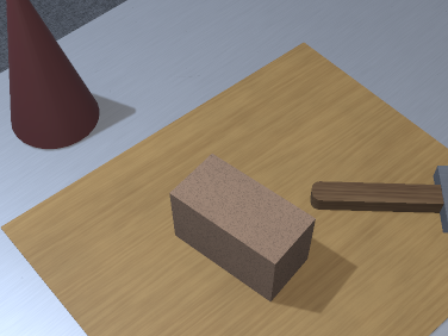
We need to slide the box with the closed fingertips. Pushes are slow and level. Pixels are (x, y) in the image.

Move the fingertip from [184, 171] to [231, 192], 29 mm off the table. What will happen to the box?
It slides, and turns clockwise by about 15° (seen from above).
